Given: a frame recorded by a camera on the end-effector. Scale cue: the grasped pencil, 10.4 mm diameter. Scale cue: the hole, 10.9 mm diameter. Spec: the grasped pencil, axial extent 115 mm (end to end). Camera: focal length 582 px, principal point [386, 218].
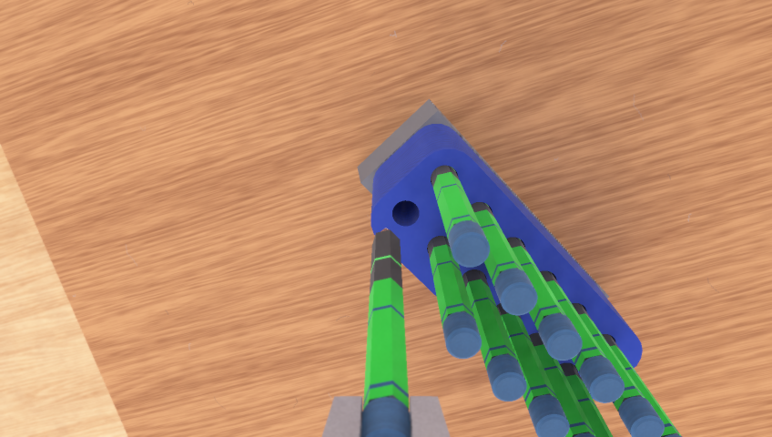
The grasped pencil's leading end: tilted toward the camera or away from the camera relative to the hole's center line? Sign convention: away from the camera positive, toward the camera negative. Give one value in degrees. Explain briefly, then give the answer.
Leading end at [385, 229]
50 mm back along its center line: [385, 292]
If it were straight, that would be at [386, 286]
The difference has a component of 5.6 px away from the camera
At about 2.99 px/mm, that's 5.6 / 2.99 = 1.9 mm
Its tail end leans asin(1.9 / 50) = 2° that way, so its leading end points toward the camera
Answer: -2
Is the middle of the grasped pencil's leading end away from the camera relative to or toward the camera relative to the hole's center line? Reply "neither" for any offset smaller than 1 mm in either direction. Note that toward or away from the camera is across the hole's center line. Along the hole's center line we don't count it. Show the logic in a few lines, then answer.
Leading end at [385, 229], hole at [405, 213]
Gap along the axis ≈ 11.3 mm
Pushed straight in, it lands at [385, 219]
Its miss has a component of 4.5 px away from the camera
Scale that way ≈ 2.36 px/mm
Offset = 4.5 / 2.36 = 1.9 mm
Answer: away
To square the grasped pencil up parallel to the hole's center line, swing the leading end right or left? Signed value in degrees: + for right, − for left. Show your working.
Leading end at [385, 229]
50 mm back along its center line: [385, 292]
If it were straight, that would be at [386, 286]
The difference has a component of 1.1 px left
At about 3.31 px/mm, that's 1.1 / 3.31 = 0.3 mm
Its tail end leans asin(0.3 / 50) = 0° that way
Answer: 0
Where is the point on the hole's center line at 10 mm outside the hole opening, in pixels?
[406, 221]
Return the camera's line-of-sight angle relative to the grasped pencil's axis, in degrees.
23
